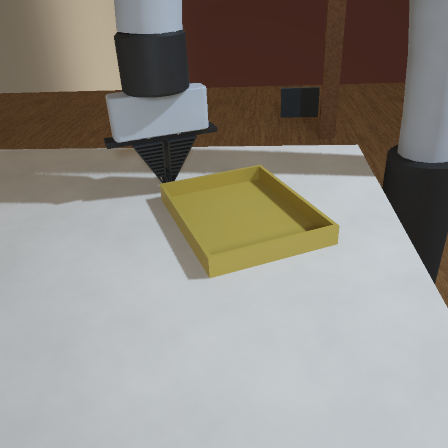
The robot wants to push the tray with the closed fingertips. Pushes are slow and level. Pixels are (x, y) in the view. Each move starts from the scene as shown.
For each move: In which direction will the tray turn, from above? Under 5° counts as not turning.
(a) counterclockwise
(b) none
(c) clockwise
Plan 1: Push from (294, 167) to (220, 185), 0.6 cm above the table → a
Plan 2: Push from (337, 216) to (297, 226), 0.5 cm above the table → c
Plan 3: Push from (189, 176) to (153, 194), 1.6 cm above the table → a
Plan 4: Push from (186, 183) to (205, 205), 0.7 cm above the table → a
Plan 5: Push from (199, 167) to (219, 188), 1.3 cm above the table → b
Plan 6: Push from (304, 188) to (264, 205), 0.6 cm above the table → b
